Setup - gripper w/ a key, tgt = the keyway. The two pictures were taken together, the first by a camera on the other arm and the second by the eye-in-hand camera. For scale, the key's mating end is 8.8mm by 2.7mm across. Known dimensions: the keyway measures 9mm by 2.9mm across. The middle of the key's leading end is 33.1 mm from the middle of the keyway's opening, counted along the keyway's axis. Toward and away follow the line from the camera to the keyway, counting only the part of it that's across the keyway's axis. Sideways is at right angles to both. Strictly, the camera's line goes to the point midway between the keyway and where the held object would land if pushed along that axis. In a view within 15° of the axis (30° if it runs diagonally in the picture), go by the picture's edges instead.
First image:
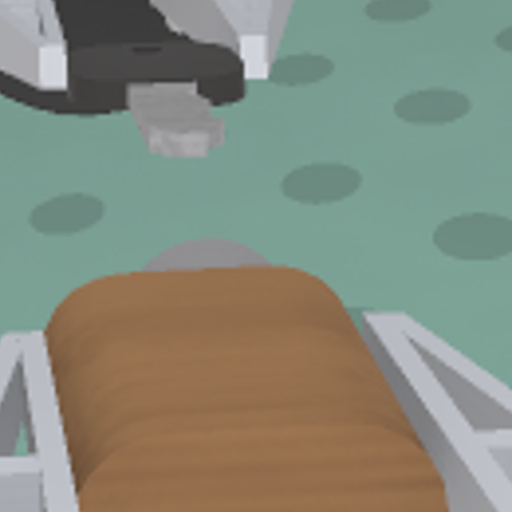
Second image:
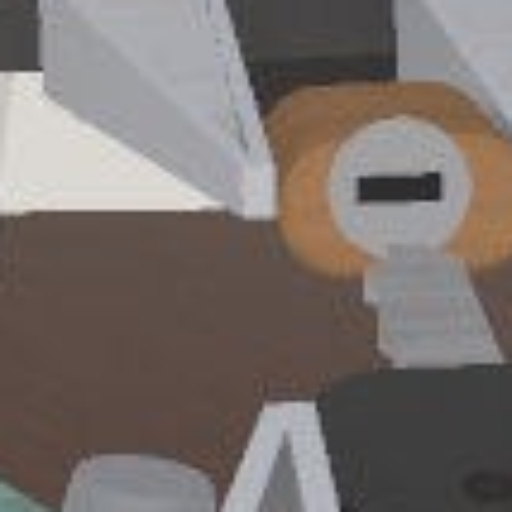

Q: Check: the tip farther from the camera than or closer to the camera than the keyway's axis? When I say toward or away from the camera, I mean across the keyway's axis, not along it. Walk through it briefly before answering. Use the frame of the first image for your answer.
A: The first image: tip at (194, 145), keyway at (207, 317)
The second image: tip at (403, 258), keyway at (399, 188)
Let g be the gap along the axis, d the offset away from the first image's camera, and s the offset to the right in the first image
s ≈ 5.4 mm
In the first image it looks 16.8 mm out along the axis: 0.48 g - 0.88 d + 0.03 s = 16.8
In the second image it looks 5.3 mm out along the axis: 0.3 g + 0.63 d - 0.72 s = 5.3
Solving: g = 32.8 mm, d = -1.0 mm
=> closer

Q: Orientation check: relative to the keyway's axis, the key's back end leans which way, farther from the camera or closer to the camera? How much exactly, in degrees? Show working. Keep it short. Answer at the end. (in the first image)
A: Tip at (194, 145)
30 mm back along its center line: (157, 83)
If it were straight, that would be at (152, 56)
The difference has a component of 25.8 px farther from the camera
At about 7.68 px/mm, that's 25.8 / 7.68 = 3.4 mm
Its back end leans asin(3.4 / 30) = 7° that way, so its tip points closer to the camera
=> 7° farther

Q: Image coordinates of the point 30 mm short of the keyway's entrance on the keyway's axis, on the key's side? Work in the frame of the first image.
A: (155, 184)

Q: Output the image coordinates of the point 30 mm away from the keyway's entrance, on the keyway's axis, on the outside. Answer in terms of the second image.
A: (452, 278)

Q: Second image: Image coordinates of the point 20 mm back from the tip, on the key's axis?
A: (440, 364)

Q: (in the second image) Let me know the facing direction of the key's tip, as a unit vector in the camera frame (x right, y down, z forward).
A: [-0.01, -0.18, 0.98]

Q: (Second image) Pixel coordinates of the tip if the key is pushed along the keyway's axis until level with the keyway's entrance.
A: (352, 163)

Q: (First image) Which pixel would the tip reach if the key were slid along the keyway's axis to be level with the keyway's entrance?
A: (260, 284)

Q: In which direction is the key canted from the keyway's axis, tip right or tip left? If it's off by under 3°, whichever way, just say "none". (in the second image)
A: right
